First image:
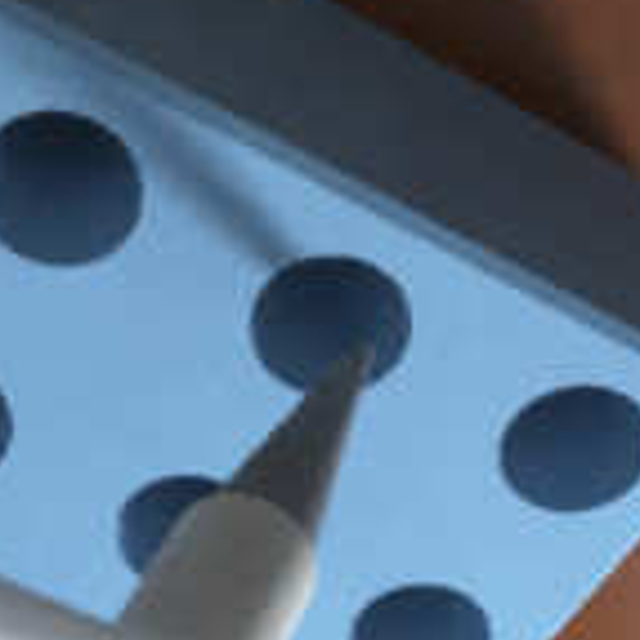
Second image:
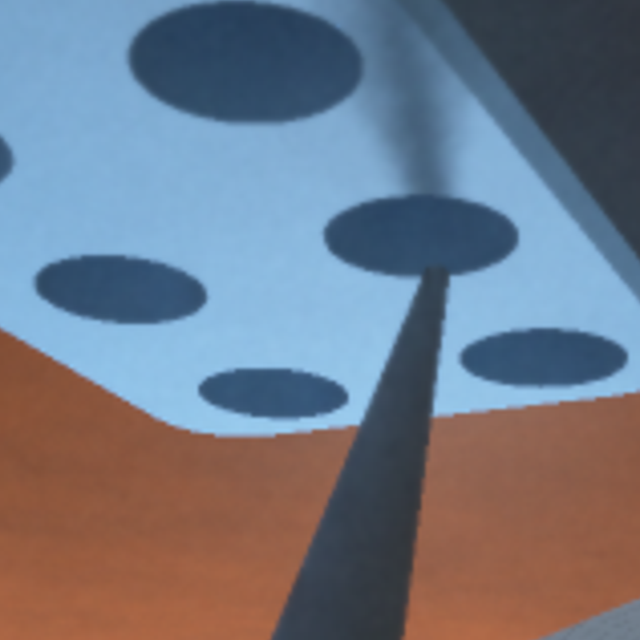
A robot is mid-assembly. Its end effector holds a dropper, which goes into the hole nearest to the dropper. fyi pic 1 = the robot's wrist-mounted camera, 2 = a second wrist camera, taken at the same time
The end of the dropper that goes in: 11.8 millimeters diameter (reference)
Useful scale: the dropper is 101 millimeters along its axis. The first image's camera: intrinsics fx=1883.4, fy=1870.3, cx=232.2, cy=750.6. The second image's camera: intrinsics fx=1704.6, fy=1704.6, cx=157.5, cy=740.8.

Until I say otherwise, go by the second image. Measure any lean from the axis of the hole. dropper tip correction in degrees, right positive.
-9.8
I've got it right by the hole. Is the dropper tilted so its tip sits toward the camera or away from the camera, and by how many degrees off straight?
Tip away from the camera, 14.0°
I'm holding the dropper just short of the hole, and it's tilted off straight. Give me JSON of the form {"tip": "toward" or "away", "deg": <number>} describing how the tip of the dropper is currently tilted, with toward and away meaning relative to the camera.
{"tip": "away", "deg": 14.0}
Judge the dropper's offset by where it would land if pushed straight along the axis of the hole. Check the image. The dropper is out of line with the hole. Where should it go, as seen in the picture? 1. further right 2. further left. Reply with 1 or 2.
2
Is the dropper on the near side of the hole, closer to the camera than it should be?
No
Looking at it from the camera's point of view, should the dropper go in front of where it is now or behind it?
front
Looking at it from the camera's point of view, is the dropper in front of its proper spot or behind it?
behind
